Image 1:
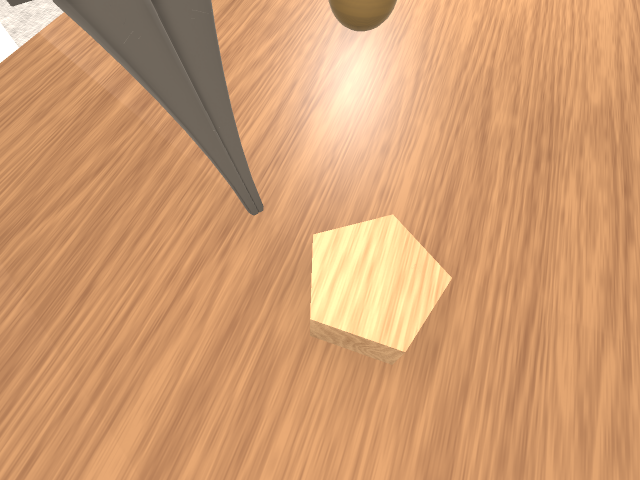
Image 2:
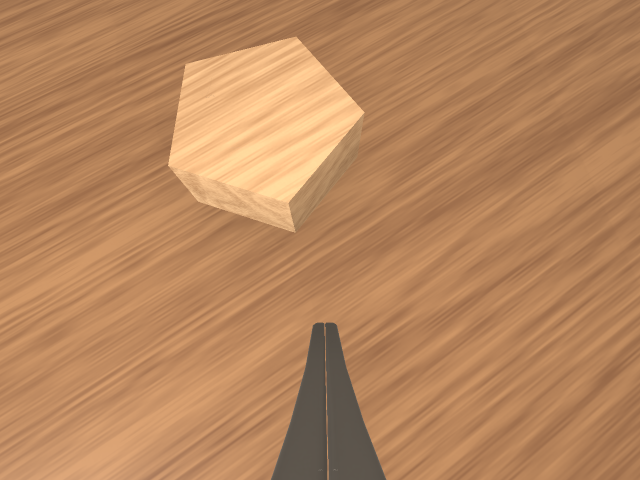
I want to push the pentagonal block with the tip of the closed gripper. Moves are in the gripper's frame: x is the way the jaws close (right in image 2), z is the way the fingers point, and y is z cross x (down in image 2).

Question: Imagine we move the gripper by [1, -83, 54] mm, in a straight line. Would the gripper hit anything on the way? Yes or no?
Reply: Yes

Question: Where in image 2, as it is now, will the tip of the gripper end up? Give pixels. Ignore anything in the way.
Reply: [321, 16]
